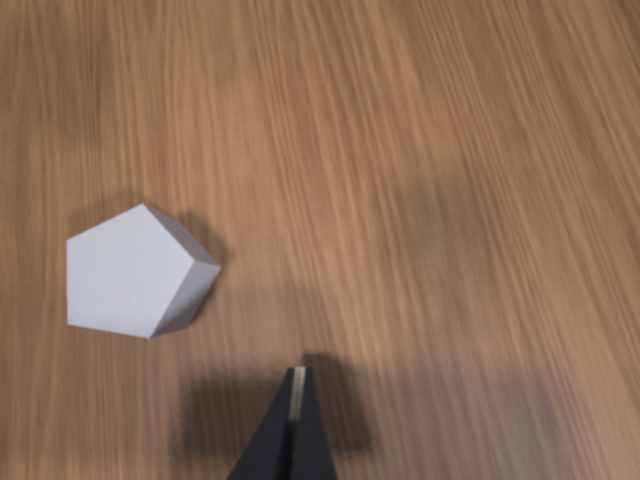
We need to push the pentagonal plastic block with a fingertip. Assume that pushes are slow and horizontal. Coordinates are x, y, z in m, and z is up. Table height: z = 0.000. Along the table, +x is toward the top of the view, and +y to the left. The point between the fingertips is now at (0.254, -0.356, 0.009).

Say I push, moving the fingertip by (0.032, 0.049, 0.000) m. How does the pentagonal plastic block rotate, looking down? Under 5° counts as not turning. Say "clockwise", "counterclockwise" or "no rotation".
no rotation

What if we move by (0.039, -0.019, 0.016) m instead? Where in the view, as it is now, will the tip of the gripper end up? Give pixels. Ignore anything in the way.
(359, 264)

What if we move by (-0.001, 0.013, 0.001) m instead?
(263, 385)

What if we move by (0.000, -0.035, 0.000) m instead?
(404, 383)
